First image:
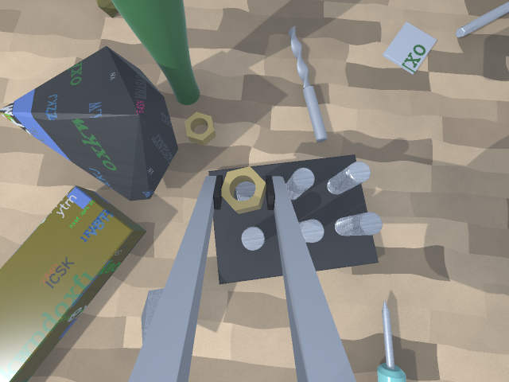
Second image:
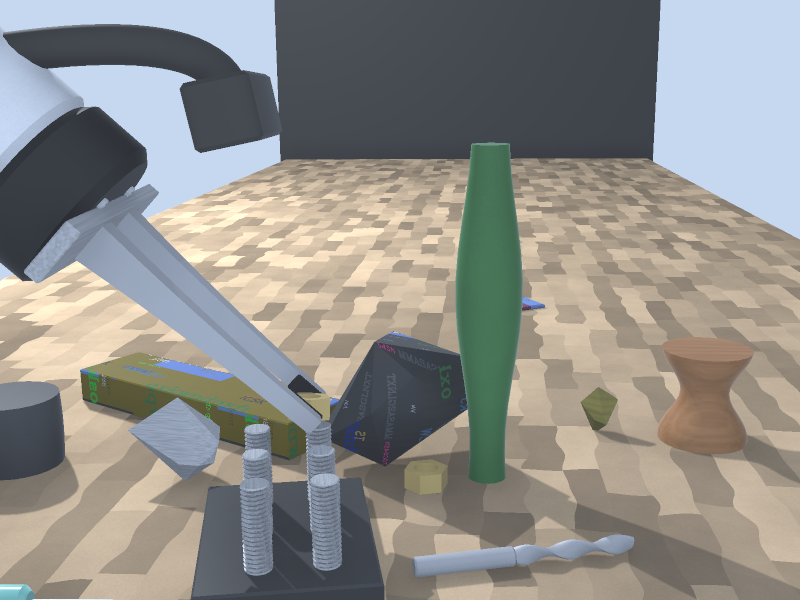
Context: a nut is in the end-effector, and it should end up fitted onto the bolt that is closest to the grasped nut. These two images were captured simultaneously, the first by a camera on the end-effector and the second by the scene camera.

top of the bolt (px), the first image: (246, 184)
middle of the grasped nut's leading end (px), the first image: (246, 193)
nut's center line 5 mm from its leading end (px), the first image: (243, 190)
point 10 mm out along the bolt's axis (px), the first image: (246, 179)
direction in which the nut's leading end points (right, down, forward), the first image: [0.14, 0.24, 0.96]
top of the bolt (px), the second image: (318, 424)
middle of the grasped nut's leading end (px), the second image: (307, 418)
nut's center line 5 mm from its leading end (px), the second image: (307, 405)
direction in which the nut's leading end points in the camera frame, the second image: [-0.04, 1.00, 0.06]
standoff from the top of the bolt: 3 mm
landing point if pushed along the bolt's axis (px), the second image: (307, 424)
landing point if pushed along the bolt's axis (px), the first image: (246, 194)
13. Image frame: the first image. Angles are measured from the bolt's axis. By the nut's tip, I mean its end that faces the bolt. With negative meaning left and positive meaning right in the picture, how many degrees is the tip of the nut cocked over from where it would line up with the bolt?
9°
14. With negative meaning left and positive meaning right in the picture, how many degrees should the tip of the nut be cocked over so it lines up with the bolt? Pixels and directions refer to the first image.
-9°
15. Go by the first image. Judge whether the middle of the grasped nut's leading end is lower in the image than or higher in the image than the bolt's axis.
lower
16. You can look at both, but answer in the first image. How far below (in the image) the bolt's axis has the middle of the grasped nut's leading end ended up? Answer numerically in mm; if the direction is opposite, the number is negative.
4
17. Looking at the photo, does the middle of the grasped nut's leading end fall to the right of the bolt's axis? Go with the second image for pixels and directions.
no
